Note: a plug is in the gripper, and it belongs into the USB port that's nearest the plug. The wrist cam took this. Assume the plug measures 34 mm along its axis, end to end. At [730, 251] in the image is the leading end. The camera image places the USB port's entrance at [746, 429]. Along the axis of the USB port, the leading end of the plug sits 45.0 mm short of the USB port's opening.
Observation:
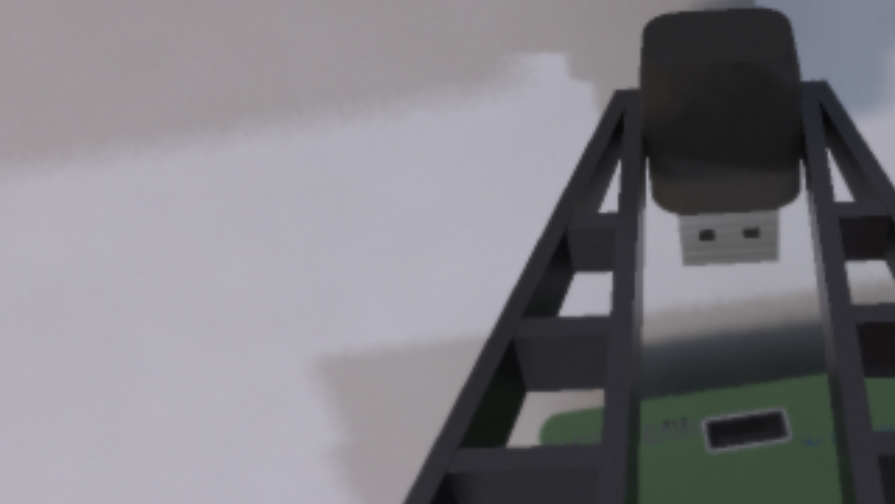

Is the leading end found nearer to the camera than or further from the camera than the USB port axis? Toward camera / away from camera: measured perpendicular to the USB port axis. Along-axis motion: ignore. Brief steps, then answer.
Leading end at [730, 251], USB port at [746, 429]
Gap along the axis ≈ 45.0 mm
Pushed straight in, it lands at [722, 438]
Its miss has a component of 10.4 px nearer to the camera
Scale that way ≈ 5.86 px/mm
Offset = 10.4 / 5.86 = 1.8 mm
Answer: nearer
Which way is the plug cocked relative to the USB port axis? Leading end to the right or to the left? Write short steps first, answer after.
Leading end at [730, 251]
30 mm back along its center line: [718, 64]
If it were straight, that would be at [738, 70]
The difference has a component of 20.2 px to the left
At about 9.4 px/mm, that's 20.2 / 9.4 = 2.1 mm
Its rear end leans asin(2.1 / 30) = 4° that way, so its leading end points to the right
Answer: right
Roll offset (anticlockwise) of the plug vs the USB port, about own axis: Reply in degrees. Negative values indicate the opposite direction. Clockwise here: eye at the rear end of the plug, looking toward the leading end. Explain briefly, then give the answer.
Across its leading end, its midline runs from [682, 254] to [778, 249]
Matched to the USB port, that would run from [683, 259] to [777, 243]
So it's rolled about 9° clockwise
Answer: -9
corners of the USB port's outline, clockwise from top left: [704, 421], [782, 410], [789, 437], [710, 450]
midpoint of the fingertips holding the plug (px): [721, 99]
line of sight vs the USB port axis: 30°
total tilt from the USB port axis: 5°
